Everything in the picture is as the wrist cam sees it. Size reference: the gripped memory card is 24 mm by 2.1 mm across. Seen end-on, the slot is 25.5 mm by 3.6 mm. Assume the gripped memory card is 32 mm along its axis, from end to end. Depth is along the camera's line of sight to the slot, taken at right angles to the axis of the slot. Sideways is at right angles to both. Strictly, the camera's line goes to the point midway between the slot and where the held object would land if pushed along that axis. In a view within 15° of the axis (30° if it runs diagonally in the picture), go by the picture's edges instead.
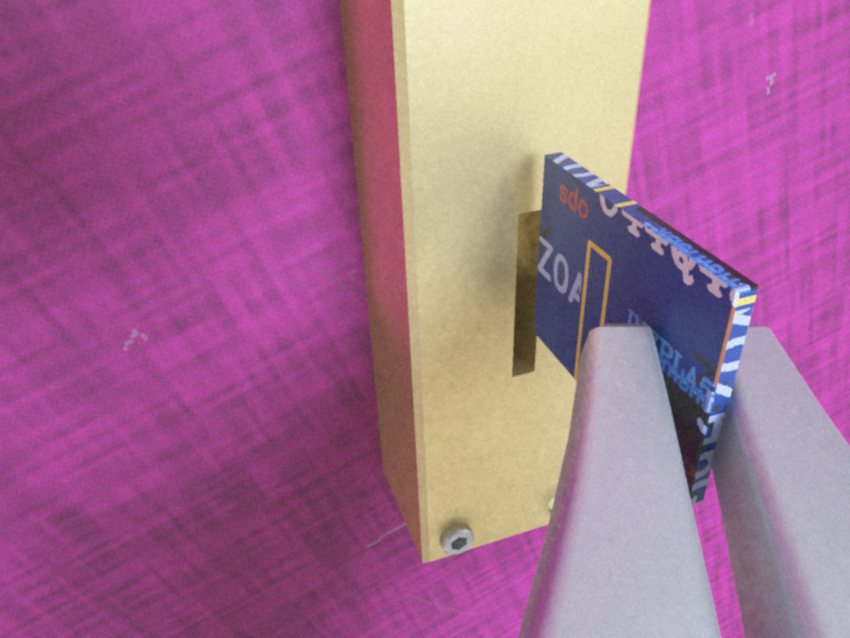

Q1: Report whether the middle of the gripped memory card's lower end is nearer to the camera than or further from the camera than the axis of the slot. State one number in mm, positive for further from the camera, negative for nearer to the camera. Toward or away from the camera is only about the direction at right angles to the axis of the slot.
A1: -8
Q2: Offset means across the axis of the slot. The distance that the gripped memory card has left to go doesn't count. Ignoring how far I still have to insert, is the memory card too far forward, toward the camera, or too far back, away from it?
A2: It's too far forward.
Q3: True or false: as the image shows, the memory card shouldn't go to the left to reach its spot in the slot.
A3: False
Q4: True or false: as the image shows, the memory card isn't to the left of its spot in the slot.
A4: True
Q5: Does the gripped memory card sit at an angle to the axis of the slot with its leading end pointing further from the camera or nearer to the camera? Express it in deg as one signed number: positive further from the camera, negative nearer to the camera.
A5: 0
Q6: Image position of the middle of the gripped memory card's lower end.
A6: (545, 247)
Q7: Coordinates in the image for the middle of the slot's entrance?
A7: (527, 298)
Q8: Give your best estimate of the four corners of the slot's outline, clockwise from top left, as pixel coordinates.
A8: (518, 213), (544, 208), (534, 371), (511, 377)
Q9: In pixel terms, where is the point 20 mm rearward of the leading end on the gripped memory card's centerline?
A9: (639, 335)
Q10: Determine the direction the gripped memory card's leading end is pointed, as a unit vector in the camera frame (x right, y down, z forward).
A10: [-0.33, -0.51, 0.79]
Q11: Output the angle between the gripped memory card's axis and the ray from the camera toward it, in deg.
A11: 39
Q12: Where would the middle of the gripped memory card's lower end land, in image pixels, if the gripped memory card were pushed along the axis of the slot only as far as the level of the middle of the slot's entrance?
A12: (530, 233)
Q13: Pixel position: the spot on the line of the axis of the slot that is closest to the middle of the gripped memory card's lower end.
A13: (542, 315)
